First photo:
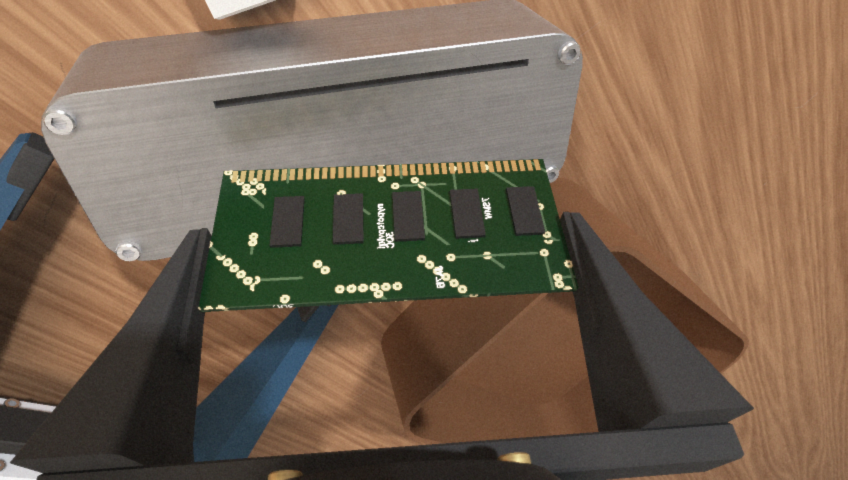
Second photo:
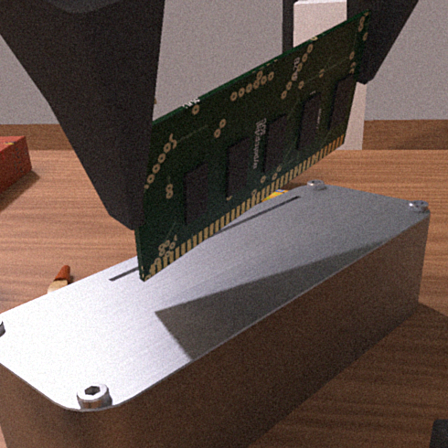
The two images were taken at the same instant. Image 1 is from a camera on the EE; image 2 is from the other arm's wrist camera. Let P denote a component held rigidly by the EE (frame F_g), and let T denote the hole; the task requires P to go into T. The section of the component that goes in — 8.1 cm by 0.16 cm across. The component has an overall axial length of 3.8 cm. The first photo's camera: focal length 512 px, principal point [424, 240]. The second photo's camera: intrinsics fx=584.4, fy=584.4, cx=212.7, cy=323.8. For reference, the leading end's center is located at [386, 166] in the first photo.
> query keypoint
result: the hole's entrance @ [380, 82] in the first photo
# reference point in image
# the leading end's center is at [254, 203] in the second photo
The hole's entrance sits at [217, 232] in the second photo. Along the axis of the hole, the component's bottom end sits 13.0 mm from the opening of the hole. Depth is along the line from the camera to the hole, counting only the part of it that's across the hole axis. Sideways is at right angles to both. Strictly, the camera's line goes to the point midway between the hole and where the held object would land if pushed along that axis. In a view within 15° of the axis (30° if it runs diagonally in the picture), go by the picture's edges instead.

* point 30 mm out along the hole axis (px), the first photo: [410, 138]
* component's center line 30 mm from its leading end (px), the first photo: [391, 267]
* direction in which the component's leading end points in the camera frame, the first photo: [-0.08, -0.83, 0.55]
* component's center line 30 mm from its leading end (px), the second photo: [263, 98]
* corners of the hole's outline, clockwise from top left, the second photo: [112, 277], [294, 197], [298, 198], [117, 279]
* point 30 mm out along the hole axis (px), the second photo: [212, 129]
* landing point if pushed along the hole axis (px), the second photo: [254, 248]
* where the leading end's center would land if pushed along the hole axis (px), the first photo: [376, 142]

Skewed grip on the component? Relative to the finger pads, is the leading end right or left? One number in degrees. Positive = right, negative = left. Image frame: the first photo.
0

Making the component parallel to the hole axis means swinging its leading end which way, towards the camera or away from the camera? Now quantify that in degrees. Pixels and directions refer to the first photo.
away, 12 degrees

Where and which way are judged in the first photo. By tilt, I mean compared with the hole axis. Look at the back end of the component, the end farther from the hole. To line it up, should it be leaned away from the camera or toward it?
Toward it

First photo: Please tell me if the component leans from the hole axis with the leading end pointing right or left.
right

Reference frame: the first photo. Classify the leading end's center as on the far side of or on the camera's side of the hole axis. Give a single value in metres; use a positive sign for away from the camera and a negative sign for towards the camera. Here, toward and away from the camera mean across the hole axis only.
0.0150

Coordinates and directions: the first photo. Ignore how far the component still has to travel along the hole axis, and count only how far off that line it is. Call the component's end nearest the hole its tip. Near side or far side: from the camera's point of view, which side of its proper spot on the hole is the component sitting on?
Far side
